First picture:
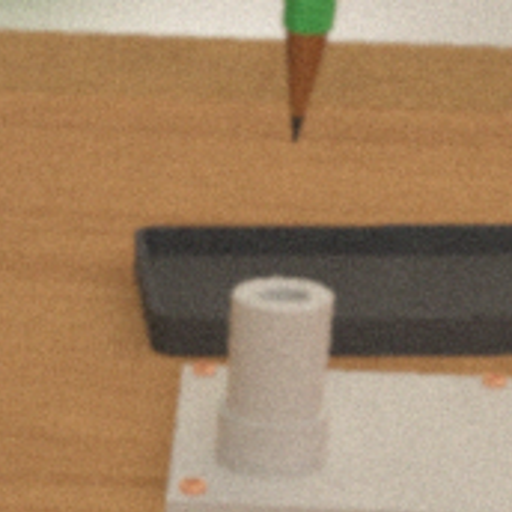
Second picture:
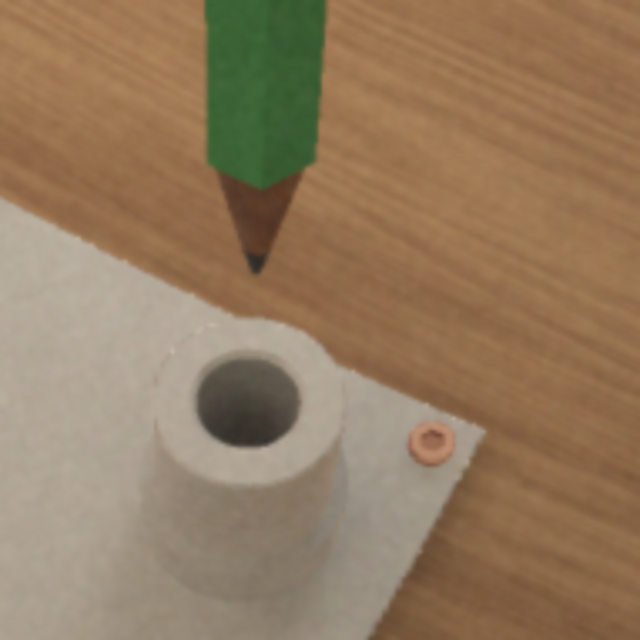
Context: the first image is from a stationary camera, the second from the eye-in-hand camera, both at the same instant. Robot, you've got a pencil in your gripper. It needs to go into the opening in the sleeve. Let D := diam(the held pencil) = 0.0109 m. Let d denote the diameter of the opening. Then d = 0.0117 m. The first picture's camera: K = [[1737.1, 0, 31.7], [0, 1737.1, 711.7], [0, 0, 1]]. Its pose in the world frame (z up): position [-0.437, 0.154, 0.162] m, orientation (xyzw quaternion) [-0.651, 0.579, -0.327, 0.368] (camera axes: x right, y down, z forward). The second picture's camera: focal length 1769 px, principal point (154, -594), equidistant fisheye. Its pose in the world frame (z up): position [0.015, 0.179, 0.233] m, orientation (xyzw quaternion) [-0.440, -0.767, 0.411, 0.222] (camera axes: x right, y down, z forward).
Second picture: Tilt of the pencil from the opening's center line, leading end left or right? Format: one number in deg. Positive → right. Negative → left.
1
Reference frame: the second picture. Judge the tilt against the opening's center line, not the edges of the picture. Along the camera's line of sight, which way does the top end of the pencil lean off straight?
Away from the camera
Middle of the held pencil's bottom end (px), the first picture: (294, 142)
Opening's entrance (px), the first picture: (282, 293)
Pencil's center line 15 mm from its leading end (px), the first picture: (302, 68)
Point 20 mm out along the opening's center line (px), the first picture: (289, 201)
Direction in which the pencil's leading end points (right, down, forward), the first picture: [-0.03, 0.83, 0.56]
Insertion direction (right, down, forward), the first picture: [0.00, 0.86, 0.52]
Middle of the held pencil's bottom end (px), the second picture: (255, 270)
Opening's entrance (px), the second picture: (248, 400)
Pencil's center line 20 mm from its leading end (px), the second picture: (259, 156)
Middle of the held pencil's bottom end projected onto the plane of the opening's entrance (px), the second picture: (248, 398)
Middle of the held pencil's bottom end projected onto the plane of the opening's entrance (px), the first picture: (283, 293)
